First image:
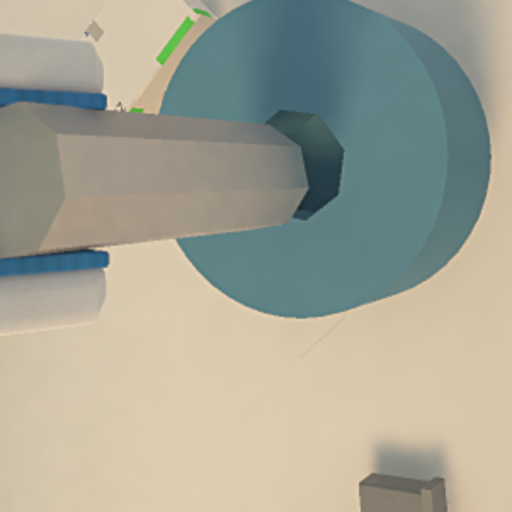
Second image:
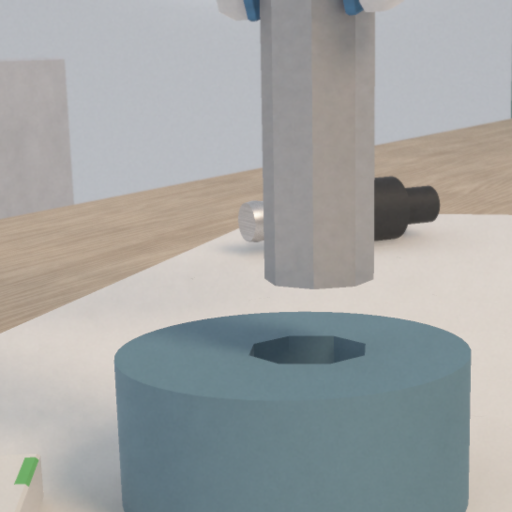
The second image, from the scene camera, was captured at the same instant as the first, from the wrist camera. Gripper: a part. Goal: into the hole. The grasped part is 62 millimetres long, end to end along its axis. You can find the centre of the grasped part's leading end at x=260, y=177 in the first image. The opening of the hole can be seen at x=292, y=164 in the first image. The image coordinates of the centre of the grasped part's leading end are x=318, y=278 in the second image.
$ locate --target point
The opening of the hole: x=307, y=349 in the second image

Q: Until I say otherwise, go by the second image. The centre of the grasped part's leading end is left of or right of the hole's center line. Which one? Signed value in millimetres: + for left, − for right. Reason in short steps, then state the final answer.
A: Tip at x=318, y=278, hole at x=307, y=349
Gap along the axis ≈ 13.2 mm
Pushed straight in, it lands at x=319, y=351
Its miss has a component of 11.9 px right
Scale that way ≈ 5.54 px/mm
Offset = 11.9 / 5.54 = 2.1 mm
Final answer: -2.1
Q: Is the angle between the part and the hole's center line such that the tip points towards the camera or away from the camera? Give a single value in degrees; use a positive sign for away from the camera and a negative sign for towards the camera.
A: 0
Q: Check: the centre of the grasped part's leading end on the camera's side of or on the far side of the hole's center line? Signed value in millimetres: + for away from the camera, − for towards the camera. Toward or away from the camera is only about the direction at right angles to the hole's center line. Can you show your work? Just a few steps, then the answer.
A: The second image: tip at x=318, y=278, hole at x=307, y=349
The first image: tip at x=260, y=177, hole at x=292, y=164
Let g be the gap along the axis, d the offset away from the second image's camera, and s the offset to the right in the second image
s ≈ 2.2 mm
In the second image it looks 12.5 mm out along the axis: 0.97 g + 0.25 d = 12.5
In the first image it looks 5.7 mm out along the axis: 0.46 g - 0.67 d - 0.58 s = 5.7
Solving: g = 13.2 mm, d = -1.3 mm
Final answer: -1.3
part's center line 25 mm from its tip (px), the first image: x=182, y=178
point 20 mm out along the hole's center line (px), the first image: x=239, y=163
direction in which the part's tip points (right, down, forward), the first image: [0.58, 0.07, 0.81]
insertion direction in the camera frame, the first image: [0.59, 0.07, 0.80]
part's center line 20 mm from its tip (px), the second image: x=318, y=165
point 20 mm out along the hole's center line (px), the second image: x=305, y=240
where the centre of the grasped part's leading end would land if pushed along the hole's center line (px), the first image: x=294, y=177
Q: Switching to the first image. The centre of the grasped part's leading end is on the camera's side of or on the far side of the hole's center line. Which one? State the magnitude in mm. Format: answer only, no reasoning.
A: 0.4 mm to the camera's side
